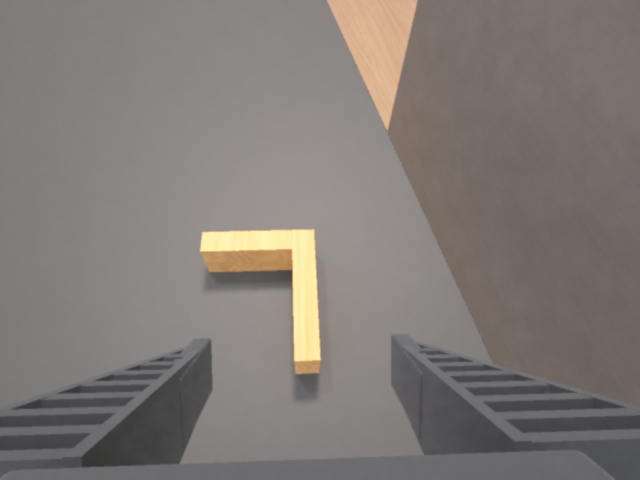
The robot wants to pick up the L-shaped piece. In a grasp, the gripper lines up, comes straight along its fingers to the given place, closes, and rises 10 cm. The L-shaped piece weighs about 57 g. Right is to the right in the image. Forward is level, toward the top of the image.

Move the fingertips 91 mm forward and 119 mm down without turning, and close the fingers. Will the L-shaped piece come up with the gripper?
Yes
